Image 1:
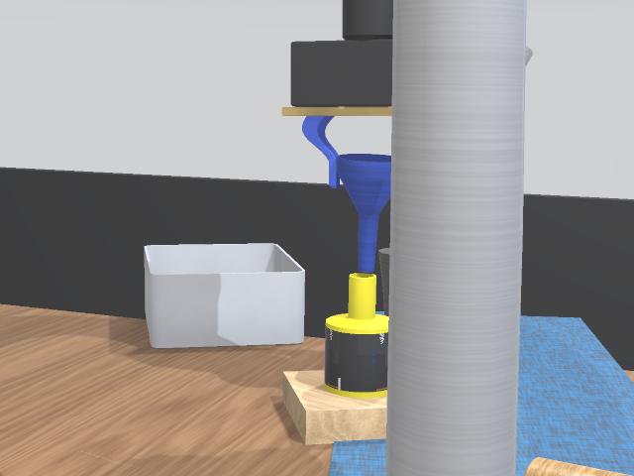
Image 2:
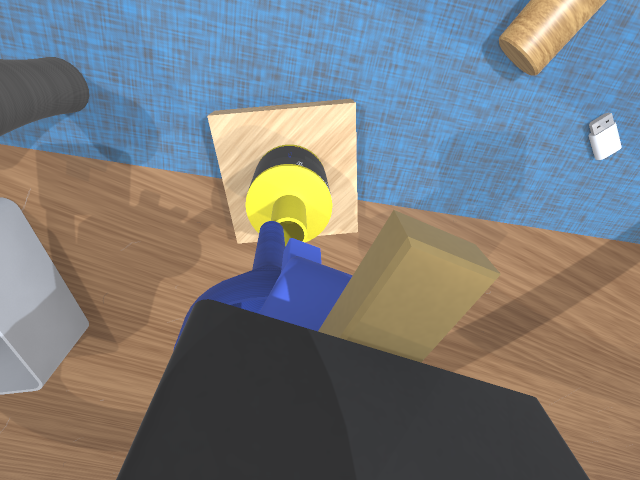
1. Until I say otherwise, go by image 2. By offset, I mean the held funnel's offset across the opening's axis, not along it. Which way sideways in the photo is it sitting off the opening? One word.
left
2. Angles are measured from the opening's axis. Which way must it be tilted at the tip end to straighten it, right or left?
right
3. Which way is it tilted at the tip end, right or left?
left
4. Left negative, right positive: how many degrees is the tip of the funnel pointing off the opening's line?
-3°
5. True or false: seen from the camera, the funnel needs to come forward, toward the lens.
False
